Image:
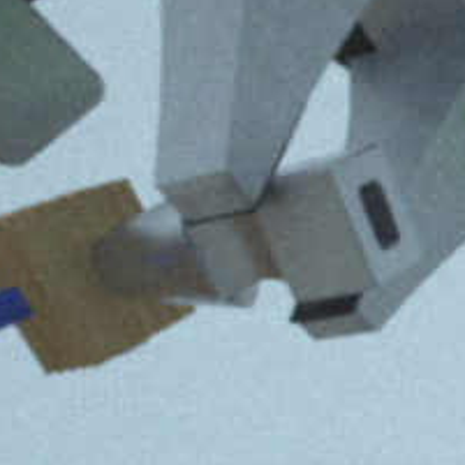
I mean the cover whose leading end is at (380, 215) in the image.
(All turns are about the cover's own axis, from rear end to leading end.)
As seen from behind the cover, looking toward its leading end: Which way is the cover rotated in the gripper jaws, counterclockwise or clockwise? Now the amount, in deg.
28° counterclockwise
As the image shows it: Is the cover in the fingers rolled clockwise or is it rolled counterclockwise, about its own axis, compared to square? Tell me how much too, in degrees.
28° clockwise
